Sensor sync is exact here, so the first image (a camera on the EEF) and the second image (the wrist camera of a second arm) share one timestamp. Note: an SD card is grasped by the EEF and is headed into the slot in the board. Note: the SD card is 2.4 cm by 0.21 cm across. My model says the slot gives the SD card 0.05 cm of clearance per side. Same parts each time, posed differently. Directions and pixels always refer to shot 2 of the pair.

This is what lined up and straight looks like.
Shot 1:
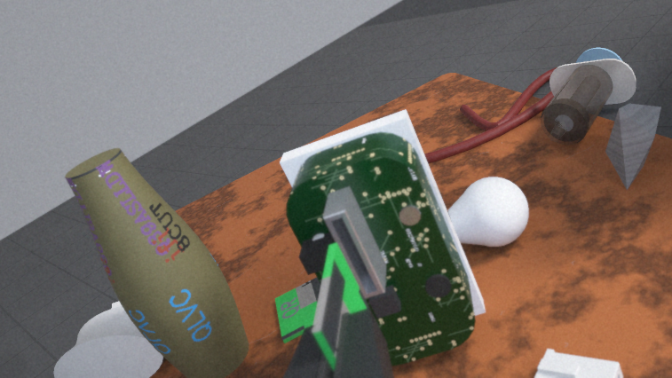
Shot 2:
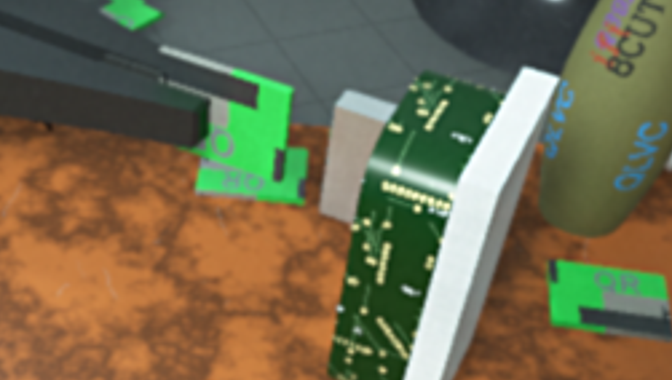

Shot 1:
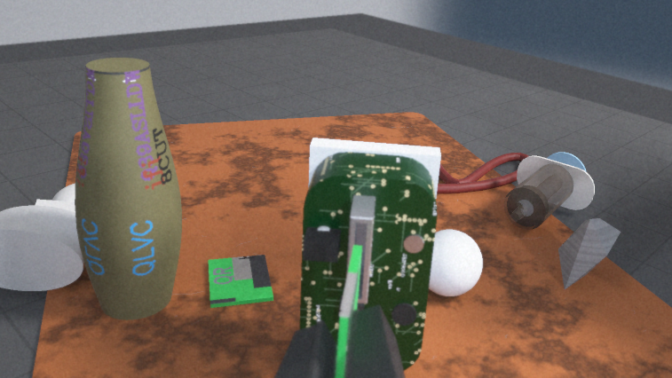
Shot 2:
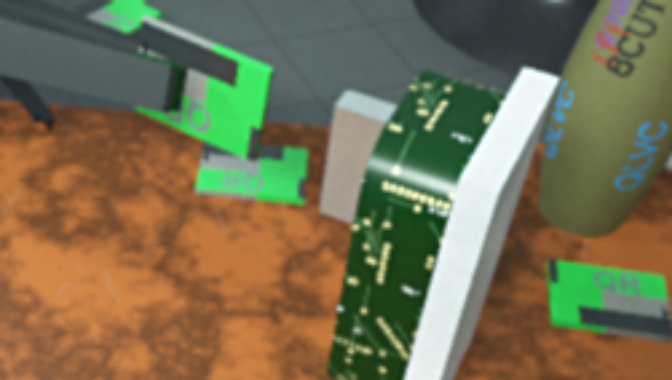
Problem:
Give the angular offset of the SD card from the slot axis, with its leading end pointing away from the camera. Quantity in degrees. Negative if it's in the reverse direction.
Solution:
+2
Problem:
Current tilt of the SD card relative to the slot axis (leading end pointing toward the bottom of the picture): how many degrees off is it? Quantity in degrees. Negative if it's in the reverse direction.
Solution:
+4
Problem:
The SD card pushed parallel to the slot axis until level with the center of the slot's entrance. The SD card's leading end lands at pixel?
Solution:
(333, 141)
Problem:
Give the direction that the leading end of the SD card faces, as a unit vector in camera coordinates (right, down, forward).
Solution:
[0.87, 0.44, -0.21]

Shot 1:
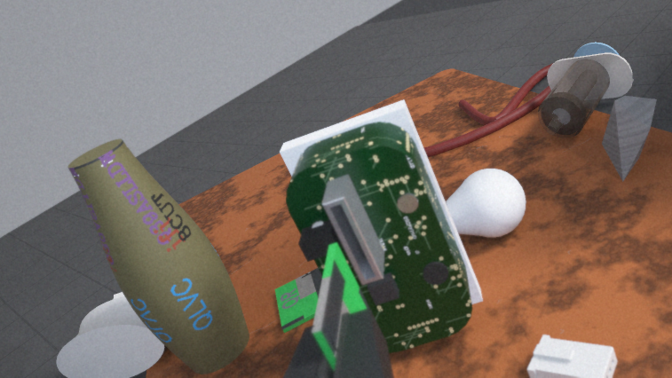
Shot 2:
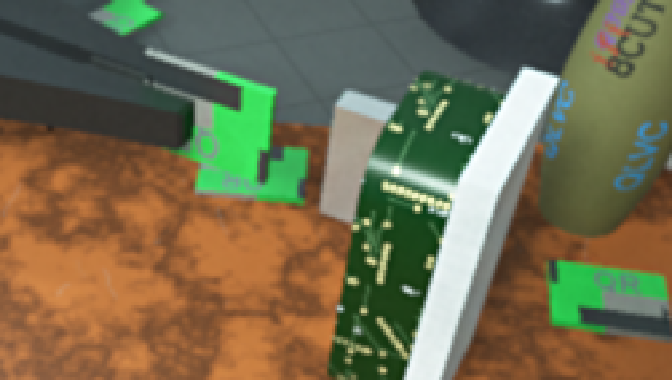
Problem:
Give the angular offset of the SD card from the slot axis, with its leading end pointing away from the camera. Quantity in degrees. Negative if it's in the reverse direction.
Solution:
0
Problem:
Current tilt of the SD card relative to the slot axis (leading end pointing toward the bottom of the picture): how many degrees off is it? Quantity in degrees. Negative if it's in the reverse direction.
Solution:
0
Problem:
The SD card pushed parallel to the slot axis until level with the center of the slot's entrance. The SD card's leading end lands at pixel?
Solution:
(330, 160)
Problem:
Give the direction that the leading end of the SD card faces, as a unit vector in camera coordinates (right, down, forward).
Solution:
[0.89, 0.37, -0.26]

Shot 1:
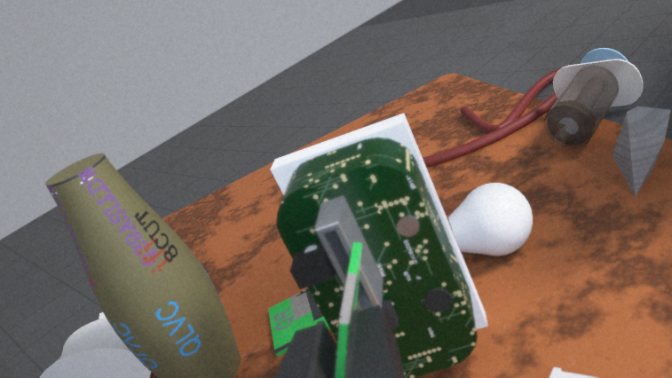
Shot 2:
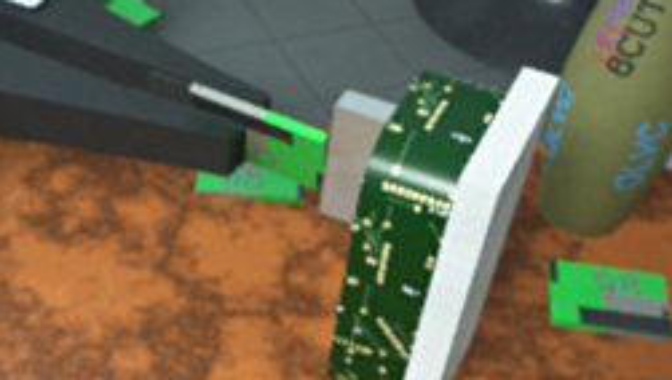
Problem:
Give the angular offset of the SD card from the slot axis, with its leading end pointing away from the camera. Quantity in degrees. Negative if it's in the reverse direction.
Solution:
+2
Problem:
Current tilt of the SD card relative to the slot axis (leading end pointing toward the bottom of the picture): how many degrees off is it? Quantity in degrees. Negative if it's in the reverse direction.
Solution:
+2
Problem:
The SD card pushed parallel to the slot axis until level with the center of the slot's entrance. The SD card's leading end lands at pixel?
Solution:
(329, 166)
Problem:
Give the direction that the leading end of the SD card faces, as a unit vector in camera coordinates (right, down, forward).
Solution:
[0.89, 0.40, -0.22]

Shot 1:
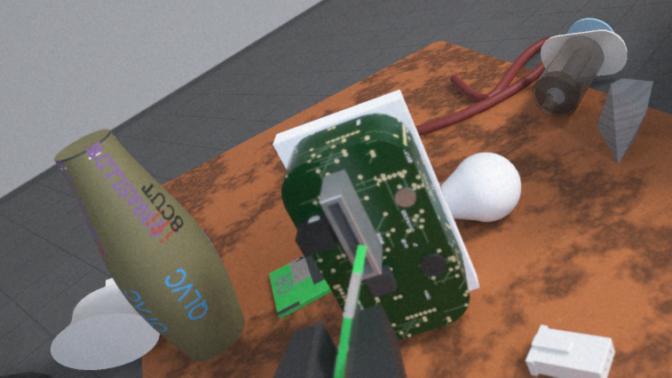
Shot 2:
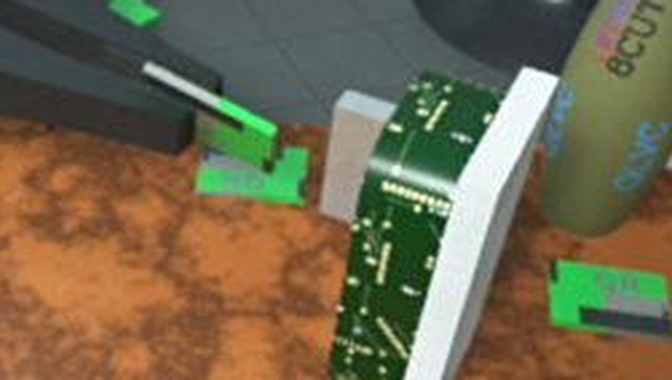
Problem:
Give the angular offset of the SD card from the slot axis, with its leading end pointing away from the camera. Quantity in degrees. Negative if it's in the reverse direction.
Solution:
+7
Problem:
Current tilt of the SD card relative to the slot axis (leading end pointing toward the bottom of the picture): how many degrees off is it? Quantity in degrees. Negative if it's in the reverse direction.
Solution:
+8
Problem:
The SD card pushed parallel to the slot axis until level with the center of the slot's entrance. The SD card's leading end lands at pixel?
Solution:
(329, 172)
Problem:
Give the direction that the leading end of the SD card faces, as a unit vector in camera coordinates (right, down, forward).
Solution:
[0.87, 0.47, -0.11]
